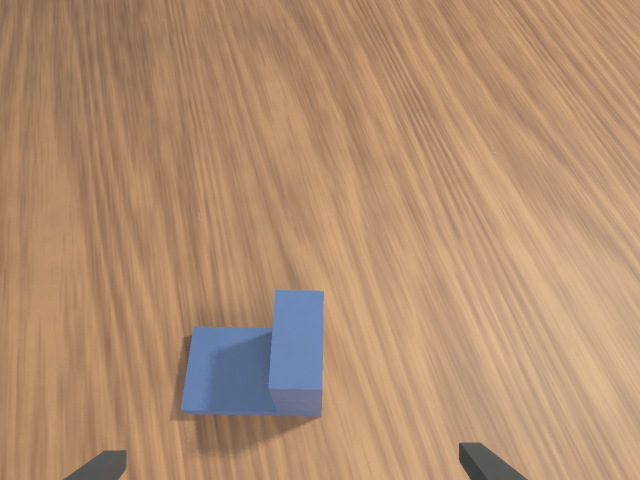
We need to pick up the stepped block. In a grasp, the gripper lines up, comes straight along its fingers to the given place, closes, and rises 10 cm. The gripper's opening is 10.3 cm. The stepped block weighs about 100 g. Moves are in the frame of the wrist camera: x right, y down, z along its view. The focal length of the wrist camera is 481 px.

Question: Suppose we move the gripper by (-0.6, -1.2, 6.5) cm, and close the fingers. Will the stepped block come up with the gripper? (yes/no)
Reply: no

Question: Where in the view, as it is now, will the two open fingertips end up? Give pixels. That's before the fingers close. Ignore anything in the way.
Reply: (173, 363) and (404, 359)

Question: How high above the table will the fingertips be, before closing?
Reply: 7.8 cm

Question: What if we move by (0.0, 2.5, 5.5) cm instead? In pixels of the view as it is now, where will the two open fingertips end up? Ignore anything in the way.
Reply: (178, 459) and (421, 453)

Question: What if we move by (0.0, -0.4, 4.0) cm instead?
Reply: (167, 401) and (429, 395)

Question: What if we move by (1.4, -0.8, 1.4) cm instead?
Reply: (183, 415) and (486, 409)

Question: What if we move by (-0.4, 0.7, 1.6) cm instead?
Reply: (134, 457) and (434, 450)
